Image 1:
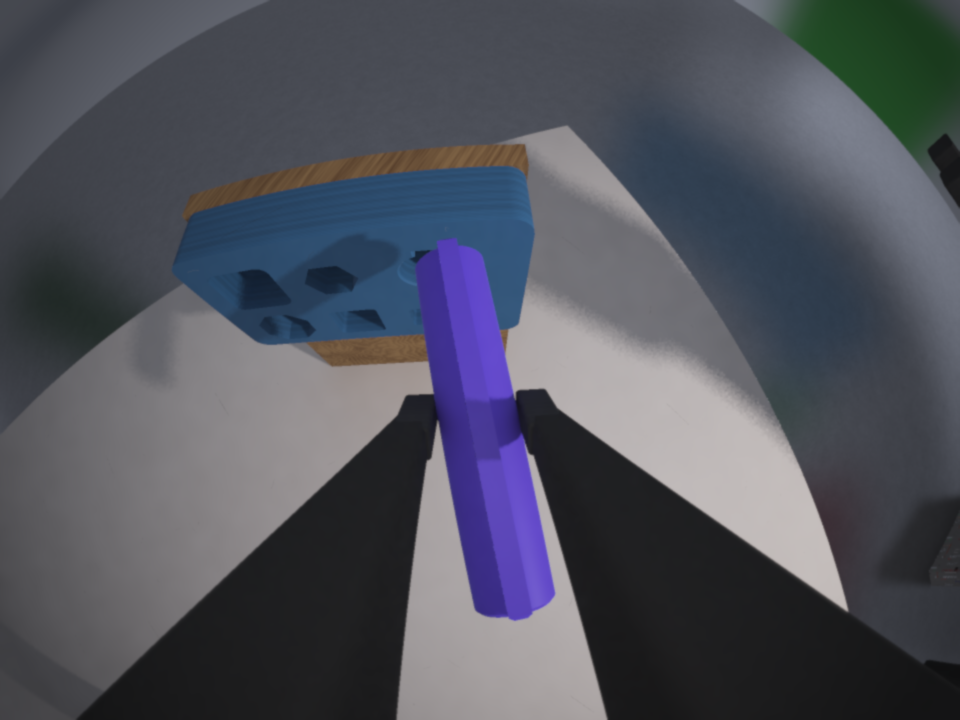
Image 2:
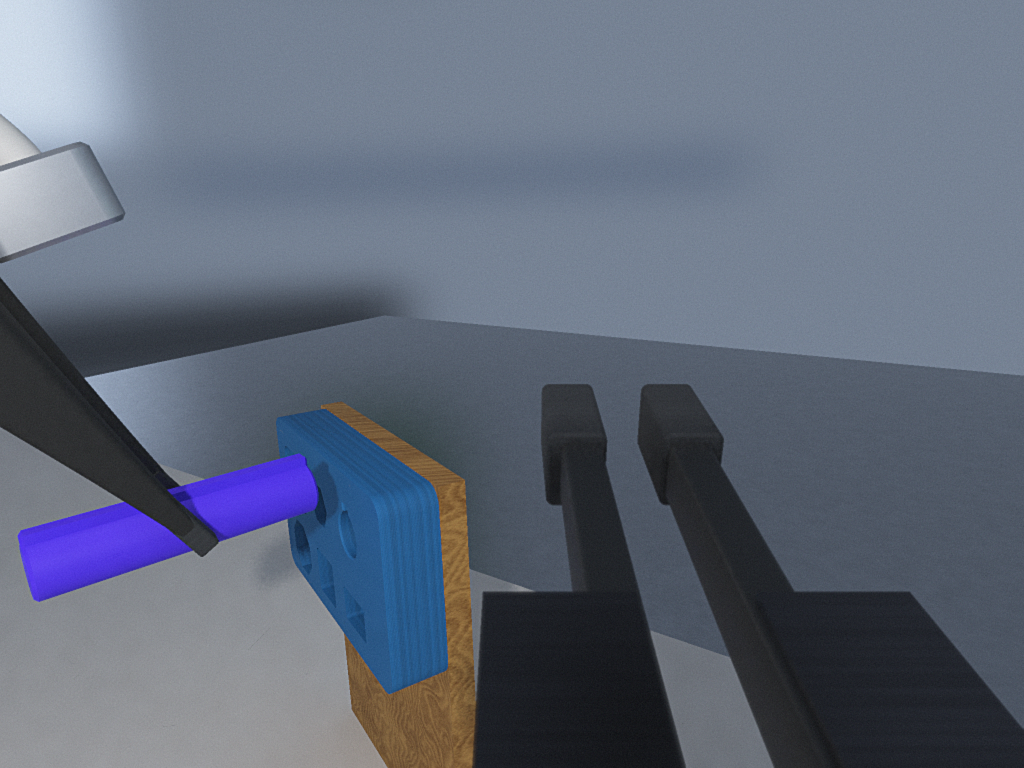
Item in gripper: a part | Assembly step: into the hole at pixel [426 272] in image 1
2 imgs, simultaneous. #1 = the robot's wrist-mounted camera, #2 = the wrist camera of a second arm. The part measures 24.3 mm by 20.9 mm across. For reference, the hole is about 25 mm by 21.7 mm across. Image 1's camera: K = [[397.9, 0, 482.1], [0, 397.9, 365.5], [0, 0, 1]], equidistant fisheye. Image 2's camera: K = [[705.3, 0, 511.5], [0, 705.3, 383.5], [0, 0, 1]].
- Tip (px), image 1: (448, 263)
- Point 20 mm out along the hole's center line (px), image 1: (425, 317)
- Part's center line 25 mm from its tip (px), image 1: (462, 337)
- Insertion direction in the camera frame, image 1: [-0.05, -0.95, 0.32]
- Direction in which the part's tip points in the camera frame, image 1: [-0.19, -0.93, 0.30]
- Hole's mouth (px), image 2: (347, 534)
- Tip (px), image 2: (308, 485)
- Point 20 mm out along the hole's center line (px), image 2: (303, 547)
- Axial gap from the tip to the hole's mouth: 18.0 mm
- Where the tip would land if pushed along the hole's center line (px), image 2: (349, 475)
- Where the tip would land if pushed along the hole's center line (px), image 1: (448, 218)
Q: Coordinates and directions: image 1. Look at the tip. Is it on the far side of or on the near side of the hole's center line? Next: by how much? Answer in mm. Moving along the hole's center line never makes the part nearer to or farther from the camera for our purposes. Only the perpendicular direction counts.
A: 33.5 mm to the near side
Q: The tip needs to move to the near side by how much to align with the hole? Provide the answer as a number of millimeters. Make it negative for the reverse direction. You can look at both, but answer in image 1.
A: -33.5
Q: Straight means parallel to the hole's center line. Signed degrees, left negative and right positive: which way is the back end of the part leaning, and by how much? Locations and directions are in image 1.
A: +8°
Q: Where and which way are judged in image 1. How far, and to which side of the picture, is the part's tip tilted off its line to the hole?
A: 8° to the left
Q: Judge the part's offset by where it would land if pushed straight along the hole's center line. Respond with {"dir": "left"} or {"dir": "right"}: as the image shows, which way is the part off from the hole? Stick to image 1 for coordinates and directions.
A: {"dir": "right"}
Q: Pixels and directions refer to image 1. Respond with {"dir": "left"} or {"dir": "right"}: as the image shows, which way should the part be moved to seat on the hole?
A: {"dir": "left"}
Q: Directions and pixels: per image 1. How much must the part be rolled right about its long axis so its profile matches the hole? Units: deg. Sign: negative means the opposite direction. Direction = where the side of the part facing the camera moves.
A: -1
